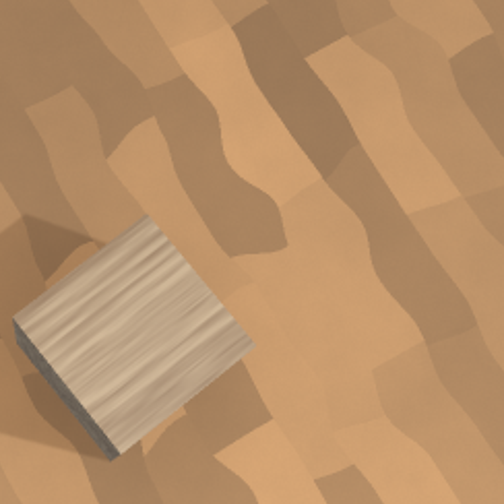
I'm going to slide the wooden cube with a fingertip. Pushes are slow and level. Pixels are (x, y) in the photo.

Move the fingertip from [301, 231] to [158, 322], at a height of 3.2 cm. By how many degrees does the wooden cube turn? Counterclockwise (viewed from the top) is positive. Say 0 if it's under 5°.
0

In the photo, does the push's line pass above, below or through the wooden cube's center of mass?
Through it

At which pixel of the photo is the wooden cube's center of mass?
[127, 344]

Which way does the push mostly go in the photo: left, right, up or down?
left
